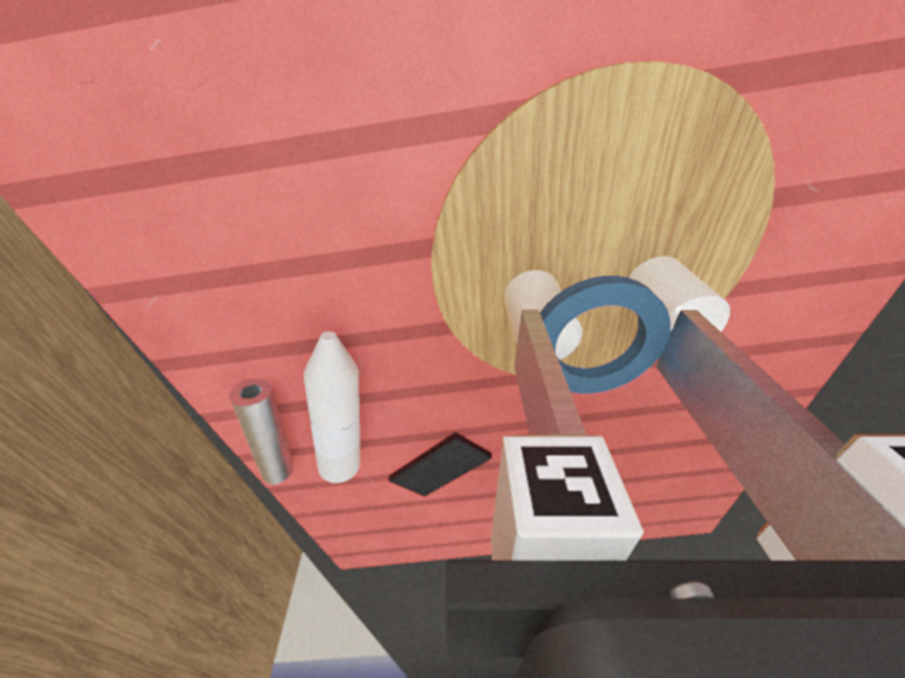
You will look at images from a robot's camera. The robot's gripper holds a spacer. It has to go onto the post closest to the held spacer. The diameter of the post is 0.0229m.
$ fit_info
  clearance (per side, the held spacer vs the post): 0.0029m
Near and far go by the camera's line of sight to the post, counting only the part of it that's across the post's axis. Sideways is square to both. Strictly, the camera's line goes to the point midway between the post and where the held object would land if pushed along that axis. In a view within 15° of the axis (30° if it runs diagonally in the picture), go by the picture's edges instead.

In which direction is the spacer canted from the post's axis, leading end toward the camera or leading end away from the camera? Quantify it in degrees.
5° away
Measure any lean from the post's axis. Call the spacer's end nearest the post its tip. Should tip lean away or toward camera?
toward
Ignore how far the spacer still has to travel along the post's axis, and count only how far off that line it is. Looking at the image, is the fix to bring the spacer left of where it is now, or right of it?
The fix is to bring it left.
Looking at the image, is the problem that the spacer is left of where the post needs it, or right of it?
It's right of it.
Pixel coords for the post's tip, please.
(550,342)
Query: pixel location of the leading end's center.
(594,334)
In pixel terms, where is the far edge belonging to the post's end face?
(560,359)
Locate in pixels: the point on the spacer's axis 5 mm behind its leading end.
(599,343)
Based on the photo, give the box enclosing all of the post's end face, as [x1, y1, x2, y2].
[524, 320, 578, 362]
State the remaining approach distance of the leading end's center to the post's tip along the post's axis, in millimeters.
2 mm
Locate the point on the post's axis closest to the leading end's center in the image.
(552,346)
